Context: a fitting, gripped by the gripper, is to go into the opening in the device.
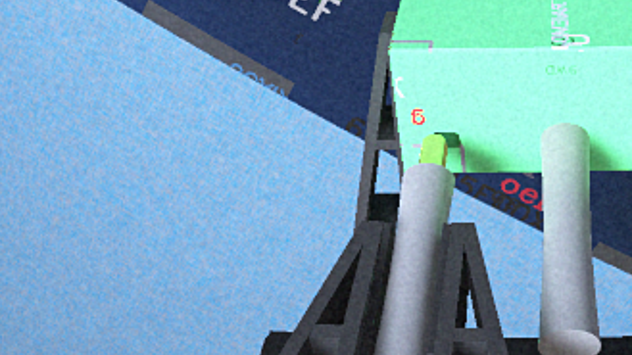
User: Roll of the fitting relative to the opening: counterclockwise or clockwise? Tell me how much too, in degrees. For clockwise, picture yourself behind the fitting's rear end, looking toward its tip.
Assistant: 0°
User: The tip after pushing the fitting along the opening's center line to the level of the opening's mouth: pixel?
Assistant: x=436, y=130
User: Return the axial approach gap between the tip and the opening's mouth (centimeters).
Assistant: 0.20
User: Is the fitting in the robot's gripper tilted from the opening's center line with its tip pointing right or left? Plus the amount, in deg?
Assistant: 0°
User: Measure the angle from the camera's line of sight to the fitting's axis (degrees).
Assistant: 39
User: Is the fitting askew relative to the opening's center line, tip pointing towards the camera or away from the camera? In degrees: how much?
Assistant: 0°
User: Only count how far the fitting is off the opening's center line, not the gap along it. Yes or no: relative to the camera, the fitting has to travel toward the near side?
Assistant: No
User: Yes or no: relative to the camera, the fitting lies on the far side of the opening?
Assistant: No
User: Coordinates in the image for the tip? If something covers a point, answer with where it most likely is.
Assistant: x=435, y=138
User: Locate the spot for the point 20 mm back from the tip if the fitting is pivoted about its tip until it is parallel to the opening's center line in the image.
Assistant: x=420, y=234
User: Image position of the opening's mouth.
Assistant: x=446, y=140
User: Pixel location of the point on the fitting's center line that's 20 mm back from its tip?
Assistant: x=420, y=234
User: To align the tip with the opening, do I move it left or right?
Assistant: right
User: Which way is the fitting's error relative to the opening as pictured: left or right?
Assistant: Left
